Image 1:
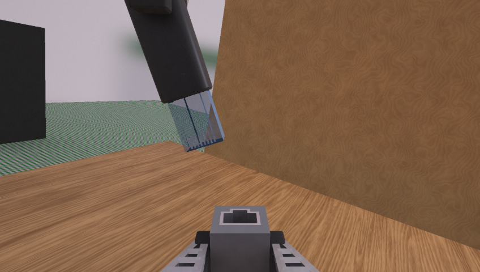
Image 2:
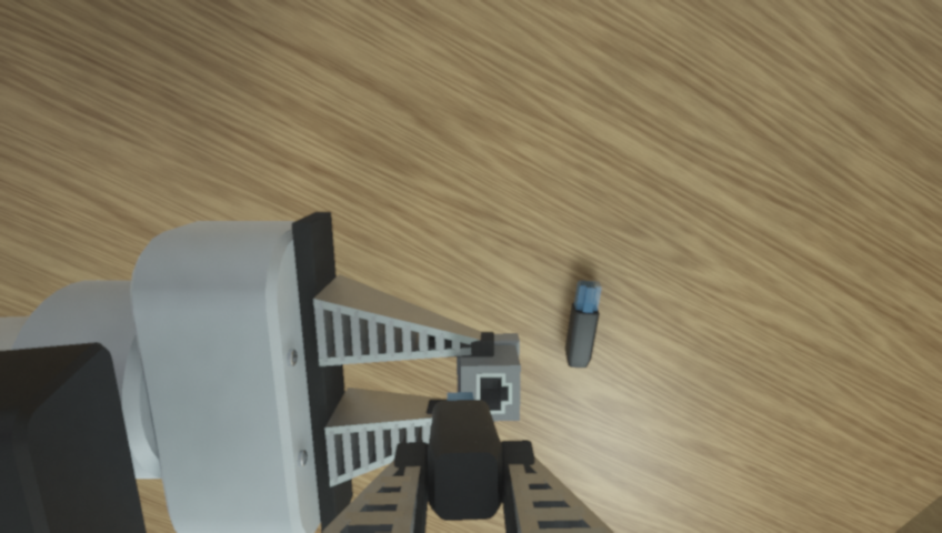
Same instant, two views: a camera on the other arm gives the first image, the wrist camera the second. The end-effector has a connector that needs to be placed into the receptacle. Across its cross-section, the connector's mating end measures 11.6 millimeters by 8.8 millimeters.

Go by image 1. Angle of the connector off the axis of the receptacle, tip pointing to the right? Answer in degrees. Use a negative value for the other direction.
17
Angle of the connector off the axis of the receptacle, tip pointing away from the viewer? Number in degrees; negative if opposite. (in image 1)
-3
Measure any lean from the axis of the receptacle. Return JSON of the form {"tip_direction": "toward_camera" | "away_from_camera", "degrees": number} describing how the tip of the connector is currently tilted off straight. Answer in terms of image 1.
{"tip_direction": "toward_camera", "degrees": 3}
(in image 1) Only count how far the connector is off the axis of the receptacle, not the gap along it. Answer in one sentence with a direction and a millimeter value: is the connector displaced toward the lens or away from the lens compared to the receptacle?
It is displaced 9.0 mm toward the lens.
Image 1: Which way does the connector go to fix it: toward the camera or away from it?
Away from the camera, 9.0 mm.
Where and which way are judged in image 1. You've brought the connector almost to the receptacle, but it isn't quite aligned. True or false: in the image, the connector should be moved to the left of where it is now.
False
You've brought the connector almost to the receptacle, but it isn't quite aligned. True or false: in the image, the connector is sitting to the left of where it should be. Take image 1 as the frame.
True
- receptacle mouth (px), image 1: x=240, y=218
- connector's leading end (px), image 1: x=205, y=144
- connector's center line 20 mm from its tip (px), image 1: x=183, y=79
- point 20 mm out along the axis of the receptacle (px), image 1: x=240, y=164
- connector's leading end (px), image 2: x=460, y=414
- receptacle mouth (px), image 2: x=490, y=394
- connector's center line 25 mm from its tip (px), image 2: x=462, y=441
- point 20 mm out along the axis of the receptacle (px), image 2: x=494, y=428
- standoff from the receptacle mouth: 29.6 mm
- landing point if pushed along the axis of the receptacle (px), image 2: x=460, y=365
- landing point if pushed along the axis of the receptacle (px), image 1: x=208, y=233
